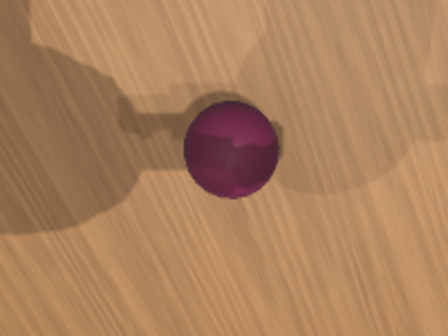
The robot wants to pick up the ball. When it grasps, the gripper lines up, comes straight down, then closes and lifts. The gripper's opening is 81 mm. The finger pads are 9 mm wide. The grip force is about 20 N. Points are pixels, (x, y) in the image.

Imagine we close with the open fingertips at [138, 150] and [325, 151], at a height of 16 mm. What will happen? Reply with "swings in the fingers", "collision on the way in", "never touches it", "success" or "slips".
success
